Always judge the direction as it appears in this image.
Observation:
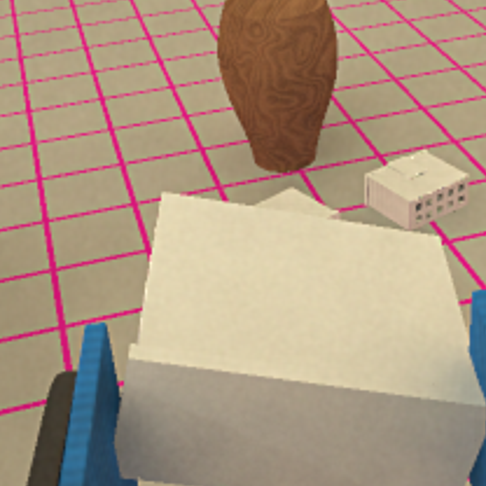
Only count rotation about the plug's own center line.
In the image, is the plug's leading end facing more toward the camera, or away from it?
Away
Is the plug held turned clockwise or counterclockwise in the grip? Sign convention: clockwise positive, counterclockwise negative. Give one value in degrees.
+15.1
